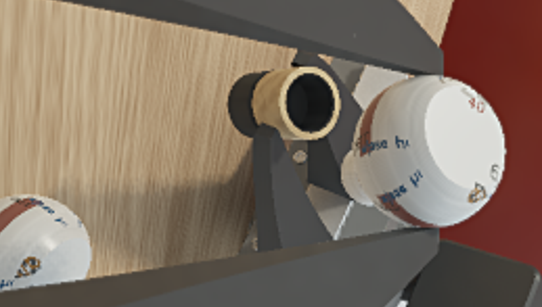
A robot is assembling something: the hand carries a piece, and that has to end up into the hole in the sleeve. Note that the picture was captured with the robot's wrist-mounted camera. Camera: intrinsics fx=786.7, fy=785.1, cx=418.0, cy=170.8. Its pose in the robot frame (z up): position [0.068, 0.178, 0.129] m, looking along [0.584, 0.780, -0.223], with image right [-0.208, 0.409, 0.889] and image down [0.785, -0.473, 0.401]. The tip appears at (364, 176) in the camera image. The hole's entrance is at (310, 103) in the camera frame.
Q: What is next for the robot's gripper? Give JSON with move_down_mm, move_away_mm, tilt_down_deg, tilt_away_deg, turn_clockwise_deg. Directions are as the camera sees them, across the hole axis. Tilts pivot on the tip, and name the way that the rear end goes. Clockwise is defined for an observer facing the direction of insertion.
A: {"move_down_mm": -15.4, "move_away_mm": 1.6, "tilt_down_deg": 15, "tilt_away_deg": 2, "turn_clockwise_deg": 0}
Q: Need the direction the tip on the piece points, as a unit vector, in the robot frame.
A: [0.75, 0.22, -0.63]
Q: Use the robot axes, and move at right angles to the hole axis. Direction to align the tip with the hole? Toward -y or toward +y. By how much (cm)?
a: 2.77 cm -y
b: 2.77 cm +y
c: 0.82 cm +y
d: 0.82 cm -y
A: c
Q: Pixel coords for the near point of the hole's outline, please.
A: (286, 102)
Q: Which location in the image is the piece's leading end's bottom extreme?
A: (369, 204)
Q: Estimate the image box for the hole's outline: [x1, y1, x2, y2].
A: [286, 74, 333, 131]
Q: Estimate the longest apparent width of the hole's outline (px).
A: 57 px
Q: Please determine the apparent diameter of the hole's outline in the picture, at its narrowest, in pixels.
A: 46 px
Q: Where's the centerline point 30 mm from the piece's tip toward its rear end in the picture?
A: (465, 137)
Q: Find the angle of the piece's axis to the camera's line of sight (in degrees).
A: 38.1 degrees
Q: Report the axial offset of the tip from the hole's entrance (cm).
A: 2.09 cm
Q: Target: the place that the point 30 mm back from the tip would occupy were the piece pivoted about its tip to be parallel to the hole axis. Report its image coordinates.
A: (475, 183)
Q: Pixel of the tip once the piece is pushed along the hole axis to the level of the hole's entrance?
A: (304, 173)
